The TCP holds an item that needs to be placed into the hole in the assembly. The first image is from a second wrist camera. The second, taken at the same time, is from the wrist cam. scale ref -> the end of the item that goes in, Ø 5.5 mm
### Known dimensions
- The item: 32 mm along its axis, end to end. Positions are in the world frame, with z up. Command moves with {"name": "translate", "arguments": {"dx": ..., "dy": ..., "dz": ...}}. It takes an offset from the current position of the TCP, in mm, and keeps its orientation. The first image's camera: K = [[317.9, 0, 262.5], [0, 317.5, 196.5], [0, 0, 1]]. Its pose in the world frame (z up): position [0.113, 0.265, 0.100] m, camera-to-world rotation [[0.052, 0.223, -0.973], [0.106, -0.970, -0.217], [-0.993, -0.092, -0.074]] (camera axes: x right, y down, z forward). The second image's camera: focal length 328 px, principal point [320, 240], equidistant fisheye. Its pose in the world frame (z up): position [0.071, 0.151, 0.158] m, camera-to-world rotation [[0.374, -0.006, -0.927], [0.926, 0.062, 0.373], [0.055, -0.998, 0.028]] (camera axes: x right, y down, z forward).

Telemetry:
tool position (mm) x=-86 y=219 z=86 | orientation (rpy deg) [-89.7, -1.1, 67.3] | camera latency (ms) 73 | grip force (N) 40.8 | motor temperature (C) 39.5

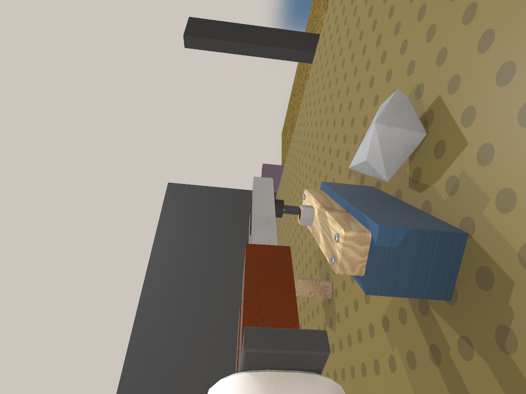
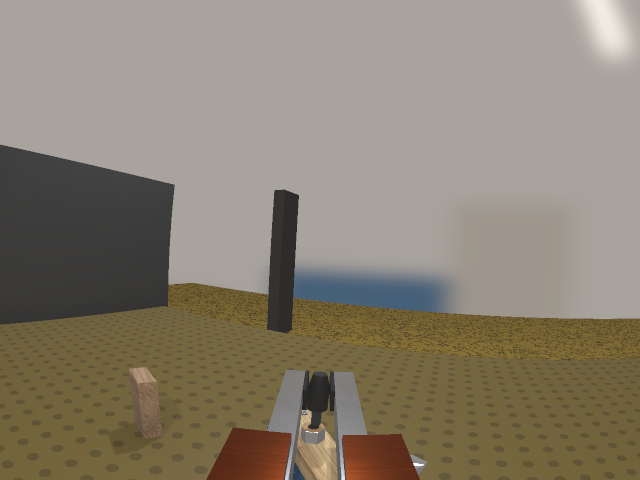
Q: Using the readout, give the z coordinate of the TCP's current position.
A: 86
